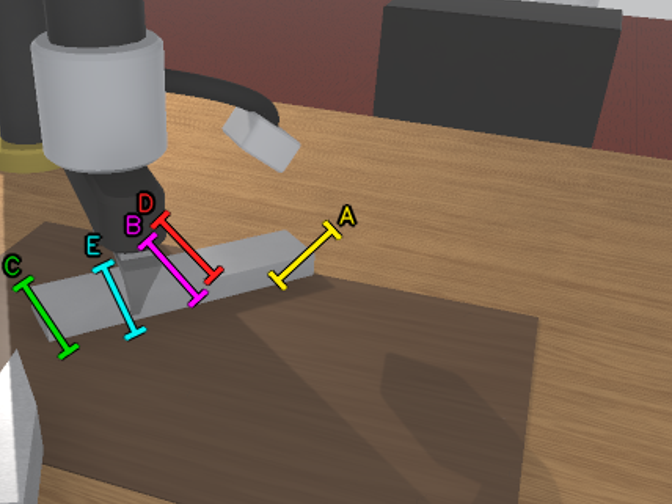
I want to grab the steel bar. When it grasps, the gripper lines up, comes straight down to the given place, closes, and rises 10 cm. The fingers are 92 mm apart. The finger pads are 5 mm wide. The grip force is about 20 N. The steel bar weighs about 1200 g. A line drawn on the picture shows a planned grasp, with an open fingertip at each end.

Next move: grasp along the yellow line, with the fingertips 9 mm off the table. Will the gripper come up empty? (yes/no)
yes
